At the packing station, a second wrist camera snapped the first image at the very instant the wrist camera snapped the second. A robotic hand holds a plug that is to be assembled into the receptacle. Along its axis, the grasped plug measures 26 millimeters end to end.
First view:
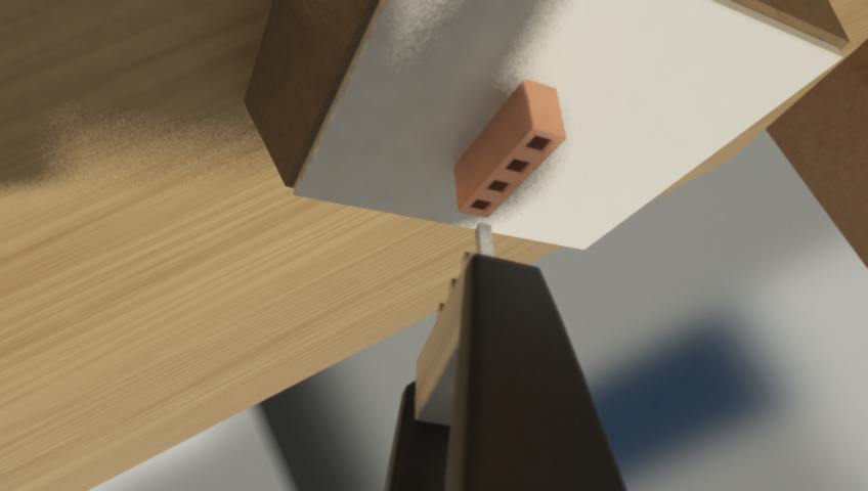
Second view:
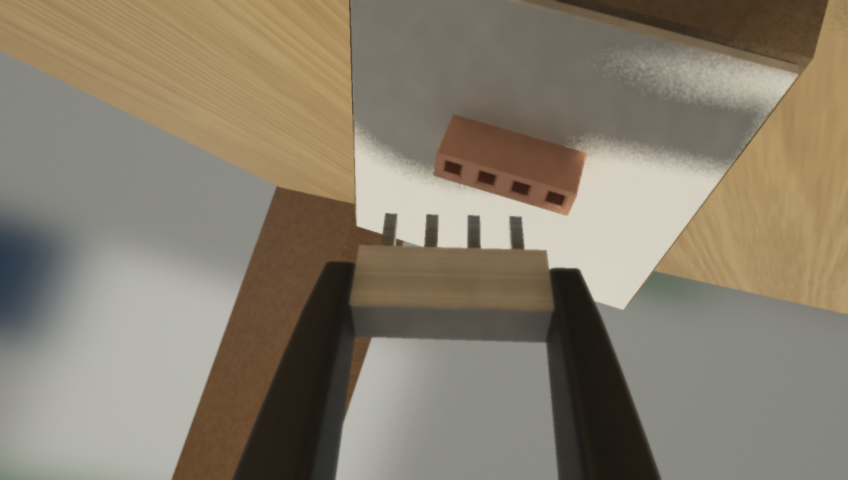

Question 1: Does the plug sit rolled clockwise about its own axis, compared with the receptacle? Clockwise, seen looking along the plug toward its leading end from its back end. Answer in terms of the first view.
no
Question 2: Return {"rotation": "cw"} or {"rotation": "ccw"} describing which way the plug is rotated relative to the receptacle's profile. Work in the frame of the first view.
{"rotation": "ccw"}
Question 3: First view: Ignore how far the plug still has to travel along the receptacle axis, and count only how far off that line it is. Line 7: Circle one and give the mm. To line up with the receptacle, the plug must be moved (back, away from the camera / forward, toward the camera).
Forward, toward the camera, 0.7 mm
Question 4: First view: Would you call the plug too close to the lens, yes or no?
No
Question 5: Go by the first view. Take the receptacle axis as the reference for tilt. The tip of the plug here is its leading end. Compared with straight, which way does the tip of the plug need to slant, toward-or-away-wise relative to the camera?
Toward the camera
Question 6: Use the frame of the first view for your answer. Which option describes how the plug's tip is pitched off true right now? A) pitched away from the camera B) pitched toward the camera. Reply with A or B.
A
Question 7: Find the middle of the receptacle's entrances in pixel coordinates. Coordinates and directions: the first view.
(507, 177)
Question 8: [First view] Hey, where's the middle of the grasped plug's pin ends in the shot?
(461, 270)
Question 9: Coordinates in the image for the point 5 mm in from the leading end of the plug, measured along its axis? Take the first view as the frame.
(462, 288)
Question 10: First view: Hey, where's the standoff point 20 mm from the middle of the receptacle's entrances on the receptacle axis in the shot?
(519, 260)
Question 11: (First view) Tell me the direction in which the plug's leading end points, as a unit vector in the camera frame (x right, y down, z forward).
[0.00, -0.70, 0.71]
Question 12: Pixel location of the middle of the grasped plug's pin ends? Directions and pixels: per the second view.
(453, 219)
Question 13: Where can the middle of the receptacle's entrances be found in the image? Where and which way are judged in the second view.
(502, 184)
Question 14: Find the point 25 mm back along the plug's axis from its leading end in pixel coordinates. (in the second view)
(450, 322)
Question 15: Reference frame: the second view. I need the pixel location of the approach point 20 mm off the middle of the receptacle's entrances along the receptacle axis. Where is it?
(479, 254)
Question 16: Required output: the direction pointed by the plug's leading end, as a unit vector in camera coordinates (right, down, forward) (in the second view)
[0.04, -0.72, 0.70]
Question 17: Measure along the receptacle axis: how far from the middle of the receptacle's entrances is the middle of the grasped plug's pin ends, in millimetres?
20.3 mm
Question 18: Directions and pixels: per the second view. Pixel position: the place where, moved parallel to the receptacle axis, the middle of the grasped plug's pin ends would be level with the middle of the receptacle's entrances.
(479, 147)
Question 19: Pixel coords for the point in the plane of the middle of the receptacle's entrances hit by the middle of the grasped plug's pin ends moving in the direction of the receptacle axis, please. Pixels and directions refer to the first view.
(454, 186)
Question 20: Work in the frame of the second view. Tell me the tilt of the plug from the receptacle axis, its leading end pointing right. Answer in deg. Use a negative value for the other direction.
-13
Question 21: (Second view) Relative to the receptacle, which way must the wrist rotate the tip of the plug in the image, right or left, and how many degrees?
Right, 13 degrees
